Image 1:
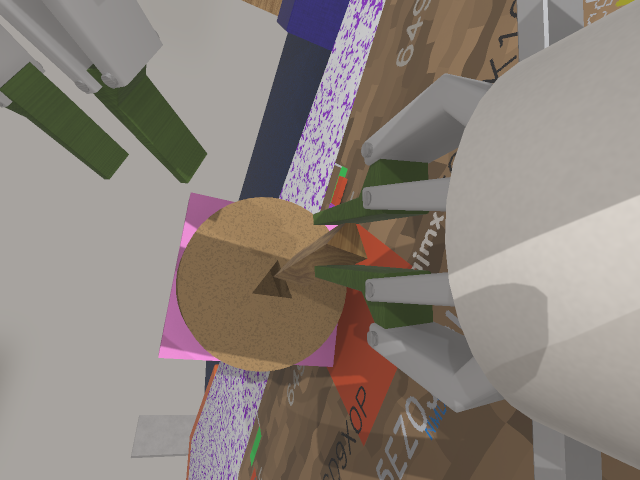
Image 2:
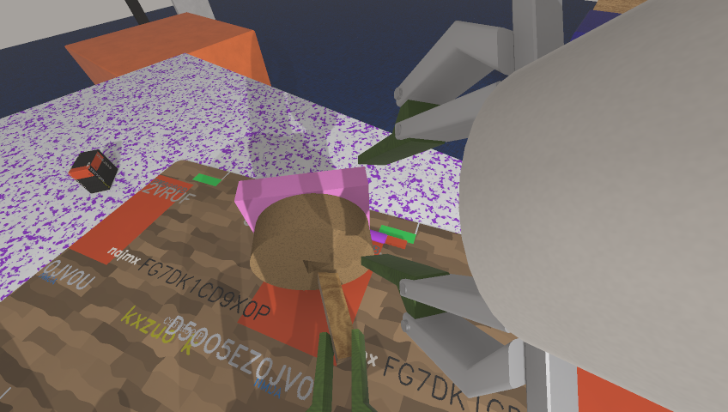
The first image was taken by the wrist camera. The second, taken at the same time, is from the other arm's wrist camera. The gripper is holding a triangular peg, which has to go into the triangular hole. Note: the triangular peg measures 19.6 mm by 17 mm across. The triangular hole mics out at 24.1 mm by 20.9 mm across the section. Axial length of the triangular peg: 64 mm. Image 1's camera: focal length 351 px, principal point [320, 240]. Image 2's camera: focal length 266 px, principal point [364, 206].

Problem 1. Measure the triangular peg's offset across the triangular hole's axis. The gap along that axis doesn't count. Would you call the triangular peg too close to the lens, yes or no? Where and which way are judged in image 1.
No
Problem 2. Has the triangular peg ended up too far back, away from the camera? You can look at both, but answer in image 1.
Yes
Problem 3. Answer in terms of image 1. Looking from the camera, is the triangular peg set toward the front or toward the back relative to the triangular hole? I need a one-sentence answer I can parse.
It is set toward the back.
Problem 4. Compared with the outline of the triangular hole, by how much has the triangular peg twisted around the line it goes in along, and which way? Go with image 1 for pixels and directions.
Clockwise, 8.1°.
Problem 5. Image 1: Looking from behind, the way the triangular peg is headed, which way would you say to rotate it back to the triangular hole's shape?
Counterclockwise.
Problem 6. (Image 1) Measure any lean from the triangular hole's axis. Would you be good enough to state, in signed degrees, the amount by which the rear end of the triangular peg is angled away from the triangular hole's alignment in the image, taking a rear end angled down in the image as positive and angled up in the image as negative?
-9.3°
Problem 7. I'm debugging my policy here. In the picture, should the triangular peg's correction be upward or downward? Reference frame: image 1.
Downward
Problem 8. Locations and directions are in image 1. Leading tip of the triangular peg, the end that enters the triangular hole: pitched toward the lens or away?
Toward the lens
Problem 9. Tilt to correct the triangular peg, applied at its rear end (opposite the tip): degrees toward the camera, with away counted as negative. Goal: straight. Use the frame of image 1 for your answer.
4.5°
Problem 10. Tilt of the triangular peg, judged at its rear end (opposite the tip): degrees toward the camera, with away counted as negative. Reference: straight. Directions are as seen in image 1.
-4.5°
